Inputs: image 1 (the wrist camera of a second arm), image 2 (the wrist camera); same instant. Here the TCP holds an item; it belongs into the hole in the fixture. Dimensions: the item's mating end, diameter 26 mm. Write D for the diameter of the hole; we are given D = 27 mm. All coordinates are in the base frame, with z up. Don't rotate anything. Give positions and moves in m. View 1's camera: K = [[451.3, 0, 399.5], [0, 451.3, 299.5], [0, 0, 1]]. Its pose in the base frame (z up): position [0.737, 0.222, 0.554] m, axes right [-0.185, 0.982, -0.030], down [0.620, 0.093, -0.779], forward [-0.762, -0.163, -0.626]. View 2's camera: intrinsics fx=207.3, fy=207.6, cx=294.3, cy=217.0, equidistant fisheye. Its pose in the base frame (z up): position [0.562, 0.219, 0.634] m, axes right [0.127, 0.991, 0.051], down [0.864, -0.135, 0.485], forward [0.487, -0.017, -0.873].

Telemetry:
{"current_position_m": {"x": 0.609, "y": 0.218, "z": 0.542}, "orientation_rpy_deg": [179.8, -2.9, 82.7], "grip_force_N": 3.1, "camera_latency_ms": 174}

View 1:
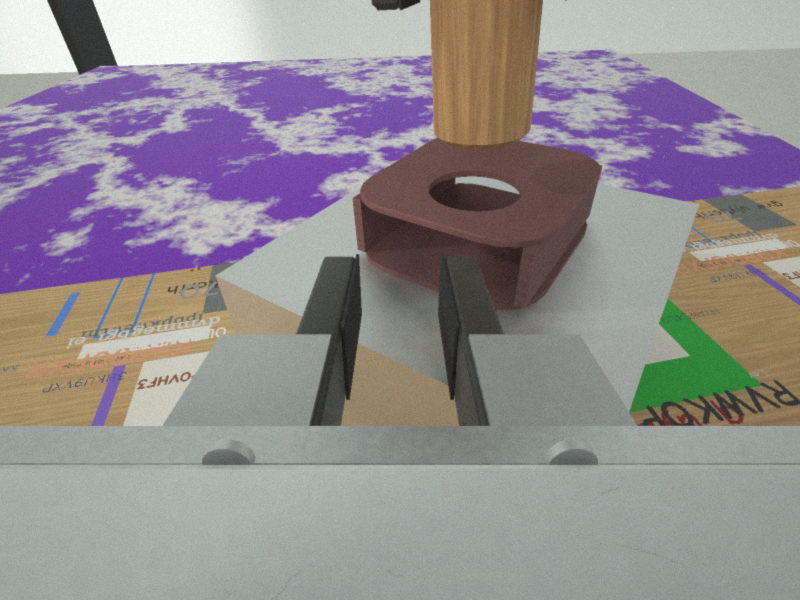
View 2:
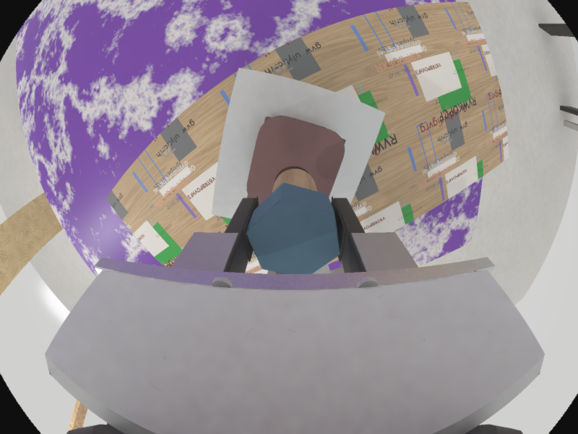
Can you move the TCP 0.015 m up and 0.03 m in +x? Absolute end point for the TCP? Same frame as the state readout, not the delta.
{"x": 0.639, "y": 0.218, "z": 0.557}

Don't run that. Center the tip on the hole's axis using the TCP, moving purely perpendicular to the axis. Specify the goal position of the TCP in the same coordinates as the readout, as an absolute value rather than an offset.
{"x": 0.612, "y": 0.217, "z": 0.542}
